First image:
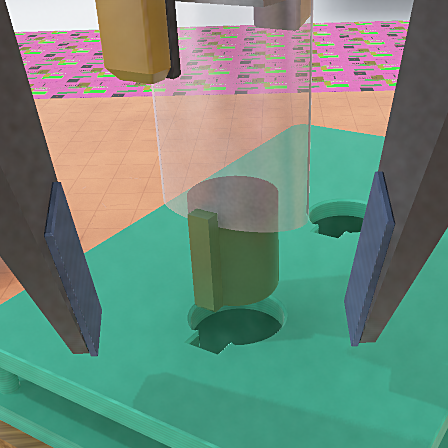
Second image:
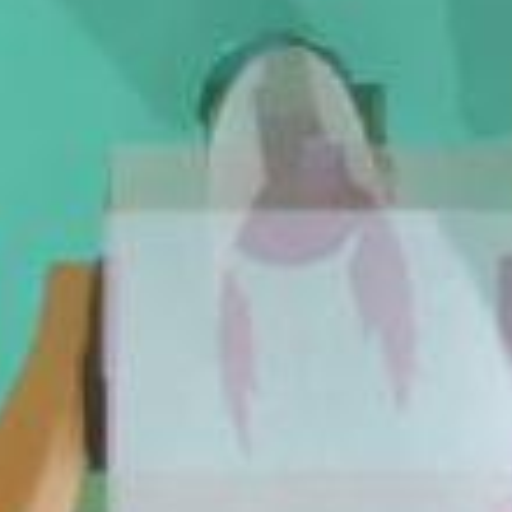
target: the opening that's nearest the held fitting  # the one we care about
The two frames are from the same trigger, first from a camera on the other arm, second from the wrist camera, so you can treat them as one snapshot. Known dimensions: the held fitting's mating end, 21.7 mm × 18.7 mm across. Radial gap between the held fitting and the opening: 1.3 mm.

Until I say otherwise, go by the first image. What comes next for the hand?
It's lined up and straight, so push it straight in.
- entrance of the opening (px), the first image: (237, 314)
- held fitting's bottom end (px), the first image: (236, 283)
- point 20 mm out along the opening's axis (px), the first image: (233, 237)
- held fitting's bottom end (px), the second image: (278, 132)
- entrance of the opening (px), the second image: (277, 112)
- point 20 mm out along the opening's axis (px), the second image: (287, 163)
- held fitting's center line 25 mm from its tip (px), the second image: (291, 202)
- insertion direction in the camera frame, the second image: [0.02, -0.19, 0.98]
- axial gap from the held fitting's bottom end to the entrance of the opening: 8.1 mm
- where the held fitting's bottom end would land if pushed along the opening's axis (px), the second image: (275, 113)
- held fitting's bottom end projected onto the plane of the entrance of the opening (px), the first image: (237, 313)
